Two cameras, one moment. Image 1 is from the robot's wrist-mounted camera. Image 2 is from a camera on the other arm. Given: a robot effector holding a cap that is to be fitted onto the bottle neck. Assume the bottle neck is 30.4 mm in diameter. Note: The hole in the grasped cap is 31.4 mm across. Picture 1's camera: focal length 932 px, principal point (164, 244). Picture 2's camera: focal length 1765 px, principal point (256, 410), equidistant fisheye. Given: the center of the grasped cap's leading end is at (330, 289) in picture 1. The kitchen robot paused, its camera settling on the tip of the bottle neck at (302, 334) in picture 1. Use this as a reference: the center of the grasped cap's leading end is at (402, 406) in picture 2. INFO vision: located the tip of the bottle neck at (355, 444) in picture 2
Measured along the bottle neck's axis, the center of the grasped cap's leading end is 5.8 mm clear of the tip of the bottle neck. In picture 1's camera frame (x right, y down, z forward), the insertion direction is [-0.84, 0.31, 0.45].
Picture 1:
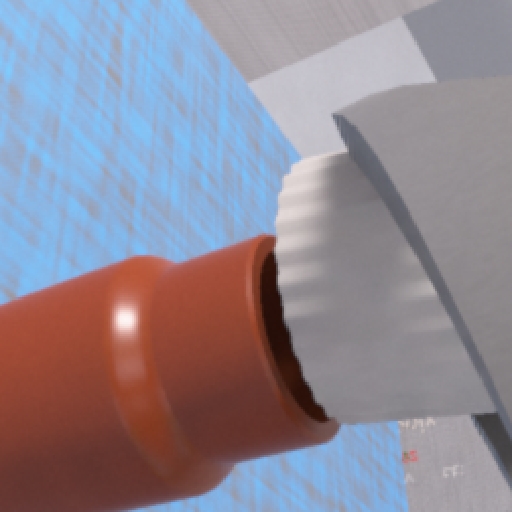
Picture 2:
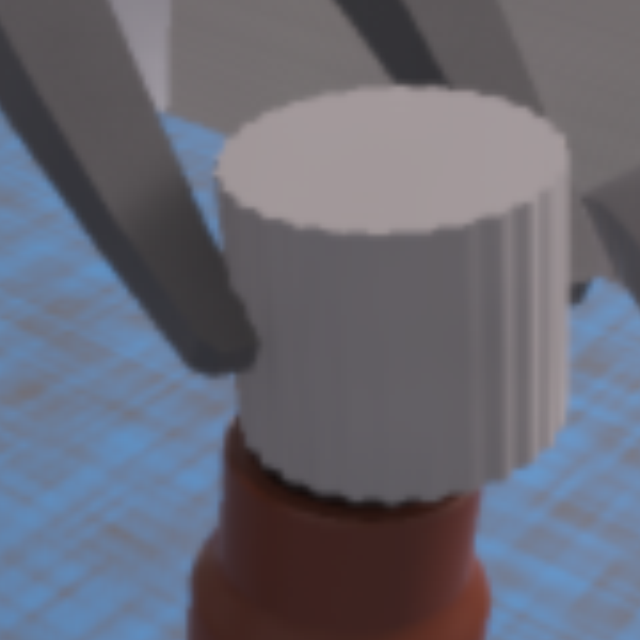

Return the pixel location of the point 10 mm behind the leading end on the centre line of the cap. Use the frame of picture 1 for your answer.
(402, 278)

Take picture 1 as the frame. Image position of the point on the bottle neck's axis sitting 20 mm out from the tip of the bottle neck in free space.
(441, 294)

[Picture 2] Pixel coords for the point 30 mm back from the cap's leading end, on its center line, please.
(391, 164)

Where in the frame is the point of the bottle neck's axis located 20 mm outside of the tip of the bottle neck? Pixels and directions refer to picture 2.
(370, 292)

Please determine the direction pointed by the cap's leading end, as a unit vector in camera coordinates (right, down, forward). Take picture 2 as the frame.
[0.08, 0.84, 0.54]

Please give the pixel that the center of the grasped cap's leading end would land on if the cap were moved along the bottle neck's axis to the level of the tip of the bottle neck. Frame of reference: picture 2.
(397, 448)

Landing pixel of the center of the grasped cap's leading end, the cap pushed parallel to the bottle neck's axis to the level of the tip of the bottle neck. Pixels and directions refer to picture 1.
(292, 301)

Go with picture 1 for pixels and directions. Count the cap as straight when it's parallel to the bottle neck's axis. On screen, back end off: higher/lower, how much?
Lower, 8°

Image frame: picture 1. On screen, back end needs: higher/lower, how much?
Higher, 8°

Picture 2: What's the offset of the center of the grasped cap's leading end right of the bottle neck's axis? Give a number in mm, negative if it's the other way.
4.8
